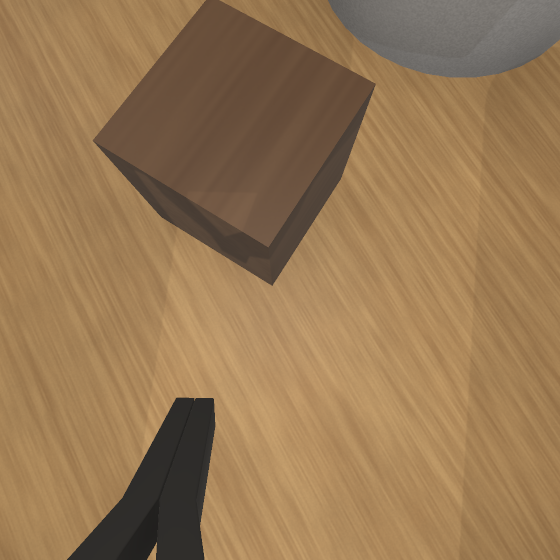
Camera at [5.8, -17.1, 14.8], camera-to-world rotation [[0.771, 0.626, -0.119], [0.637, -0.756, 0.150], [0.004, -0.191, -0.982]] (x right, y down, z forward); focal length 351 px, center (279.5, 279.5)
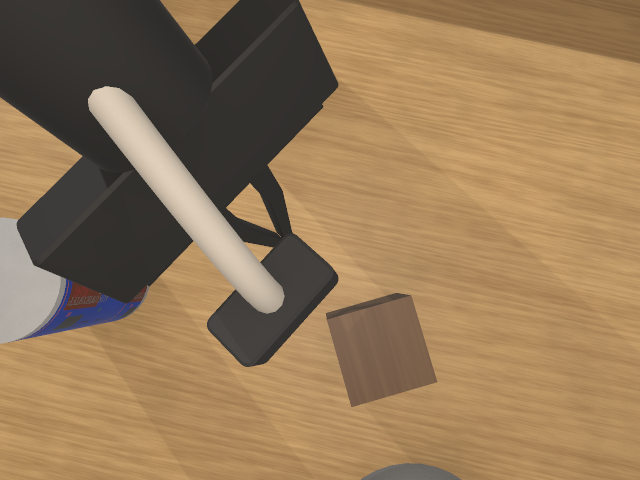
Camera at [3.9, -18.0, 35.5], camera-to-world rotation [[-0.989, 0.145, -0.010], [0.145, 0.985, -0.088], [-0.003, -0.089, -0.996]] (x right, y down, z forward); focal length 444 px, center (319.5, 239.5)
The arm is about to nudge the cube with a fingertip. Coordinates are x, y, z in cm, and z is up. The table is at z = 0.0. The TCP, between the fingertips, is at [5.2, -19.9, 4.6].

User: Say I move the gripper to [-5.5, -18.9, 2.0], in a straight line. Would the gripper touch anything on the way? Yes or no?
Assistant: No

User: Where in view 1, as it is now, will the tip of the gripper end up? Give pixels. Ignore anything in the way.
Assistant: [24, 194]

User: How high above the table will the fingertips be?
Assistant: 2.0 cm

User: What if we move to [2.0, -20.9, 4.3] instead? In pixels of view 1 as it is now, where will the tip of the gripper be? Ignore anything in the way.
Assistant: [94, 365]

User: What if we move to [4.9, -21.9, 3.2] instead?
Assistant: [155, 450]

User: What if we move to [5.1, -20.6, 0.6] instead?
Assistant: [205, 406]

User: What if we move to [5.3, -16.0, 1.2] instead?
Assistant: [287, 316]

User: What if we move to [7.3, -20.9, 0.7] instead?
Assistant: [245, 453]

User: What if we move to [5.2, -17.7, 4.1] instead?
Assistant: [250, 348]

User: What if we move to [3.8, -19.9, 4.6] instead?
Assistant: [160, 380]
